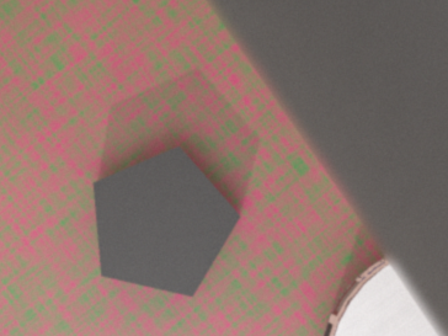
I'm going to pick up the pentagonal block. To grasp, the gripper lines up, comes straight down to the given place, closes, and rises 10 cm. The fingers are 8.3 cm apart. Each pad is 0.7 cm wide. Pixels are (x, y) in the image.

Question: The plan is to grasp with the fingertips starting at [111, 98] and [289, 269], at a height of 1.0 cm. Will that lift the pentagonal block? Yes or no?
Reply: Yes
